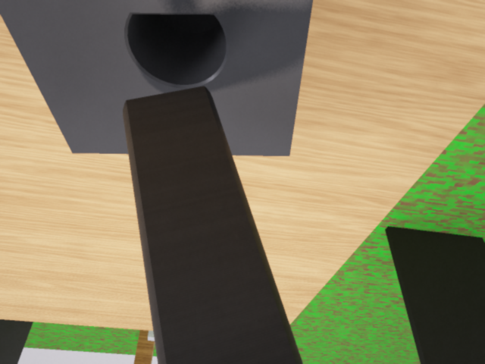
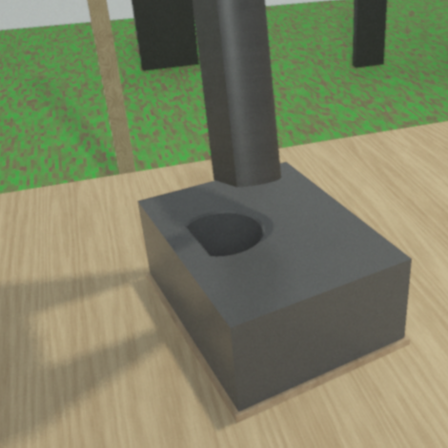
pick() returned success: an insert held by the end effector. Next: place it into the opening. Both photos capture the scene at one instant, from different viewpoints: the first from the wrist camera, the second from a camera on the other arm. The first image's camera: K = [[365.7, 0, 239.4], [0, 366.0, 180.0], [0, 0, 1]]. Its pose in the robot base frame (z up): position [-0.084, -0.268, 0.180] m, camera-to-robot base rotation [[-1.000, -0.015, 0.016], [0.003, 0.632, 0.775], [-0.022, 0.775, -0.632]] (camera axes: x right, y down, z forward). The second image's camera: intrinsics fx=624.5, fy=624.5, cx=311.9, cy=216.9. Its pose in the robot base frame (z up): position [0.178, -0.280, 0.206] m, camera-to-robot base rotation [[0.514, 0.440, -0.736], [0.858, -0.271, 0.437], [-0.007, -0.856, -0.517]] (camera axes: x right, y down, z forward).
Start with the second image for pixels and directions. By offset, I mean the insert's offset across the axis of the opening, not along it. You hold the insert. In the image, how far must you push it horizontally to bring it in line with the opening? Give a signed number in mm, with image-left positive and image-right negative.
+12.4 mm

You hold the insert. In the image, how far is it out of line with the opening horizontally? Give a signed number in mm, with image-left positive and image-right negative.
-12.4 mm
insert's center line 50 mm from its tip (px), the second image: [232, 67]
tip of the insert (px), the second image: [244, 180]
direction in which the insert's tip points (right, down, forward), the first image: [-0.27, -0.80, 0.54]
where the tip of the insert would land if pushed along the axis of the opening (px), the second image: [247, 225]
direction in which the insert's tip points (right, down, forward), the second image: [0.08, 0.97, 0.24]
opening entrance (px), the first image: [177, 45]
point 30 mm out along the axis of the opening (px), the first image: [165, 93]
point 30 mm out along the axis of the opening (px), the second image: [216, 175]
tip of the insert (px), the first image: [169, 112]
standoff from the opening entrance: 24.5 mm

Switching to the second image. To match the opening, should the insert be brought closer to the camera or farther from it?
Closer
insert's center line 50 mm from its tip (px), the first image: [197, 228]
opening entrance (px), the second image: [221, 232]

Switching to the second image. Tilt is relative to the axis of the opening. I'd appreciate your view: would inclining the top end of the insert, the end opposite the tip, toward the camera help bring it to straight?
Yes

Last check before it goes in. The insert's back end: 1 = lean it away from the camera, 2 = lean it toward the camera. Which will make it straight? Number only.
2
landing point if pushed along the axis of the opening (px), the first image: [178, 73]
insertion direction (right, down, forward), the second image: [0.01, 0.86, 0.52]

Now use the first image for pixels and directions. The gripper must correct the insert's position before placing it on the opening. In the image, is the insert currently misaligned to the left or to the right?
To the right

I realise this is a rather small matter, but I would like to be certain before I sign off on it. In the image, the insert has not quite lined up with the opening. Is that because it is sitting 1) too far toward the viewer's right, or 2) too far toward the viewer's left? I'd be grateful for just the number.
1
